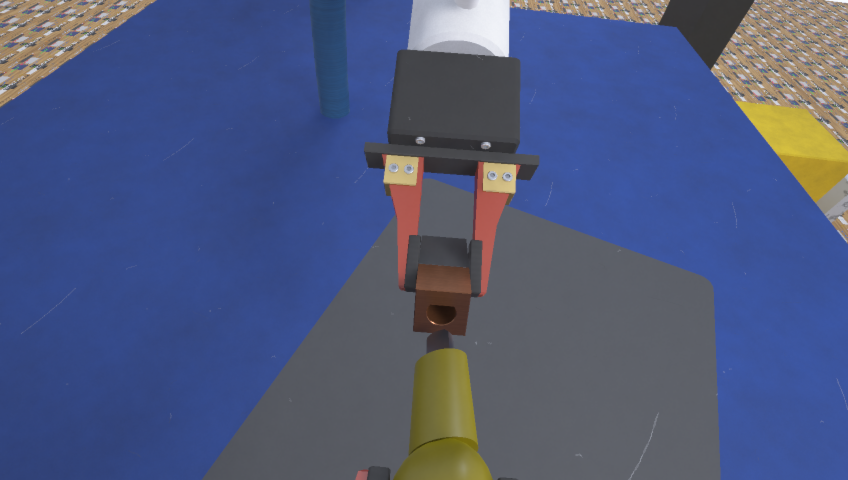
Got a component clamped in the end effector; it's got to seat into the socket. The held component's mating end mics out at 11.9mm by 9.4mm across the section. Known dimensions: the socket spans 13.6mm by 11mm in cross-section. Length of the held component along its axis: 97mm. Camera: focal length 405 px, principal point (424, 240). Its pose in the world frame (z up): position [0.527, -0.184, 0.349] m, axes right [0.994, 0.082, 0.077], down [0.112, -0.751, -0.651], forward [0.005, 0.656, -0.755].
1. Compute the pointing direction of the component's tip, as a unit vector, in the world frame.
[-0.01, 0.87, -0.49]

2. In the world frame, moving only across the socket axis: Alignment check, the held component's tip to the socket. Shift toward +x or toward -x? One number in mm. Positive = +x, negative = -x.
-0.2

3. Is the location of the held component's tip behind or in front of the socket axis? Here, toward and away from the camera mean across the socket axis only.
Behind

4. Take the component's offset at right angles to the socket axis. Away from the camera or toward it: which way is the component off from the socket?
away

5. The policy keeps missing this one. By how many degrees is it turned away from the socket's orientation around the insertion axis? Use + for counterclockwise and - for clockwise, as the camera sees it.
23°

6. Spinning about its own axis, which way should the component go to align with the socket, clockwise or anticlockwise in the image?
It should go clockwise.

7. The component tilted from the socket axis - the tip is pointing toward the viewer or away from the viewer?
Away

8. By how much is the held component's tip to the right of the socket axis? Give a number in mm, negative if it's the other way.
-0.4

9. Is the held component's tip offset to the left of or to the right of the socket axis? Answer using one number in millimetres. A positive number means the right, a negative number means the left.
-0.4

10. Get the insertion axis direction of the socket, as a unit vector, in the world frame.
[0.00, 0.93, -0.36]

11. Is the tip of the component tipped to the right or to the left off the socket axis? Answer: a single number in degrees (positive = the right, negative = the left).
-1

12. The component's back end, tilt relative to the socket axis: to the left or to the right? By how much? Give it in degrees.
Right, 1 degree

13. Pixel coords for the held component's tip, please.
(440, 333)

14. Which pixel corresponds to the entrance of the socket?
(441, 313)

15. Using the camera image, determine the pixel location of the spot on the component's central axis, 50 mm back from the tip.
(442, 415)

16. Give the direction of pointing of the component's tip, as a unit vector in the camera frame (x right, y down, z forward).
[0.02, -0.34, 0.94]

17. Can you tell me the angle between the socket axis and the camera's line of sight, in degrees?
38 degrees

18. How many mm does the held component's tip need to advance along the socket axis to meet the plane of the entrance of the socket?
7.6 mm

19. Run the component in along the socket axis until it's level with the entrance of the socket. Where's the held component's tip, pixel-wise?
(440, 323)

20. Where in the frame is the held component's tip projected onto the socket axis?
(441, 323)

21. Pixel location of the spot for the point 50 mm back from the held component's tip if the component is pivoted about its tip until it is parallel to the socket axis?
(438, 431)
